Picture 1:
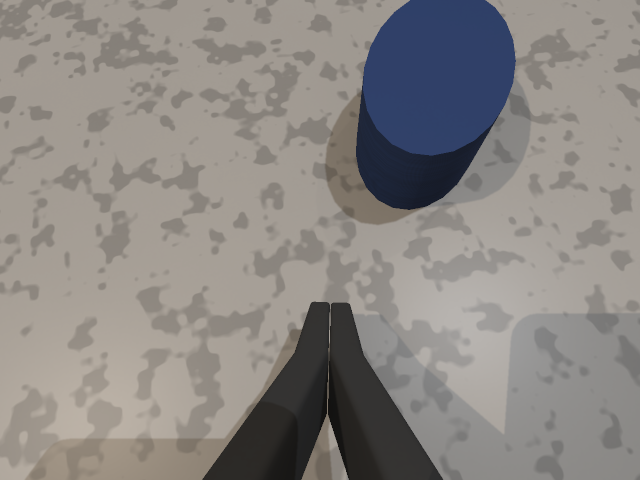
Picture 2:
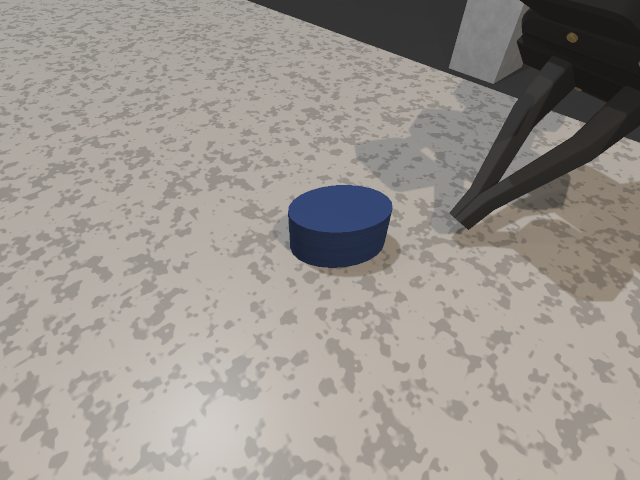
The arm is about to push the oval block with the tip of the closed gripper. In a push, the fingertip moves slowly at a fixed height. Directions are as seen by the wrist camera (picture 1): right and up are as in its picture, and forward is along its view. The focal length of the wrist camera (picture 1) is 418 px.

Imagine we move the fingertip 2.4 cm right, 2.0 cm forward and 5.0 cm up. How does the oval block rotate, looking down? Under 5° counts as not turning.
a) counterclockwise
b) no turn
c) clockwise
b

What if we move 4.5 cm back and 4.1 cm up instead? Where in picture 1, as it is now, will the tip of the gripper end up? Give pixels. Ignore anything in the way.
[338, 68]
